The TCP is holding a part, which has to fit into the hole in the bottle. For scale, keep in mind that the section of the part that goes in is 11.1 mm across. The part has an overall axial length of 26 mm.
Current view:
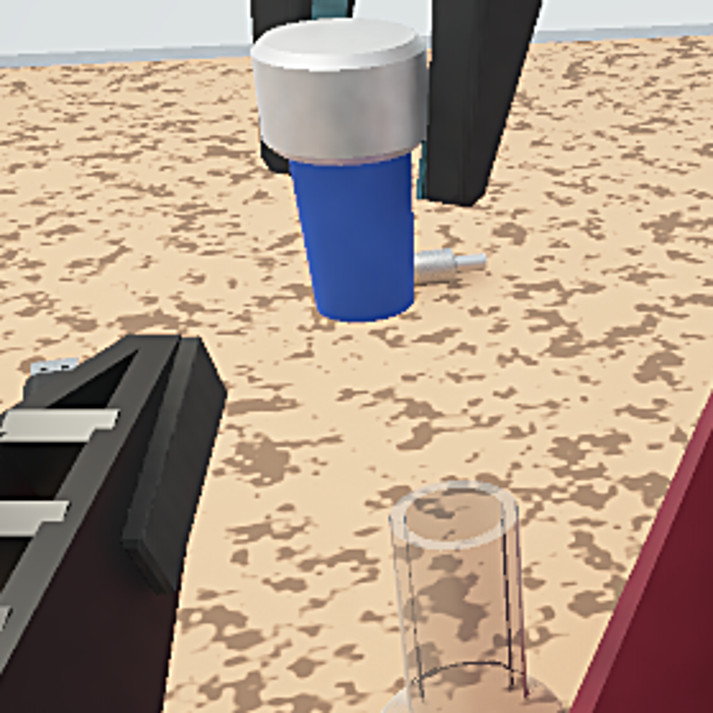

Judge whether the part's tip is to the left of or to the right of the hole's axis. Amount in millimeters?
7.4 mm left

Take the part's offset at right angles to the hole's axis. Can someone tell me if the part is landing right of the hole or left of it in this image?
It's landing left of it.

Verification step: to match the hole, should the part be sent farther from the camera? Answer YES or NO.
YES

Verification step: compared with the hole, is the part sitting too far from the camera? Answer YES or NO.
NO

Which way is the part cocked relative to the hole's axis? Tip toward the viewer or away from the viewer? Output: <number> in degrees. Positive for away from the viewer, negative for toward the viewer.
0.7
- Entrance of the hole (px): [454, 513]
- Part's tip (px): [365, 302]
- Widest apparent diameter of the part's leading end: 98 px
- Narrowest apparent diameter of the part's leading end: 39 px
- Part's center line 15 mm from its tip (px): [351, 157]
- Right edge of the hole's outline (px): [503, 508]
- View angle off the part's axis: 65.7°
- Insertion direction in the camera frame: [-0.02, 0.90, 0.44]
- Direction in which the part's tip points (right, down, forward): [-0.02, 0.89, 0.46]
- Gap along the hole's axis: 32.3 mm
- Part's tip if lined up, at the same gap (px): [435, 258]
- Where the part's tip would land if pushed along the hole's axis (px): [392, 571]
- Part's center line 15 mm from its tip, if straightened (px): [351, 156]
